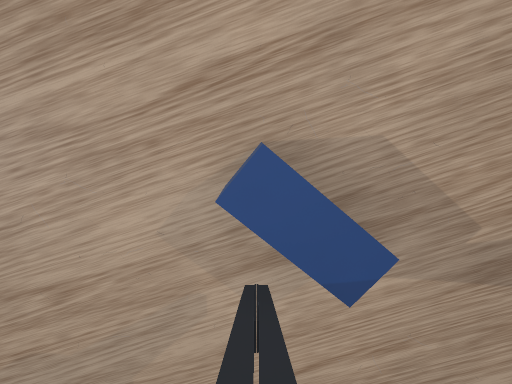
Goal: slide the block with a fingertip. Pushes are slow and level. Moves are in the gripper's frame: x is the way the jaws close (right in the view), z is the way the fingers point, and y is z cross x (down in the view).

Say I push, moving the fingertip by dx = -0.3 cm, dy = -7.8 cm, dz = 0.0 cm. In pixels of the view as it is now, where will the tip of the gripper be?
[250, 161]

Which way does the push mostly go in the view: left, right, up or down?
up

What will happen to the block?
It slides, and turns clockwise by about 30° (seen from above).
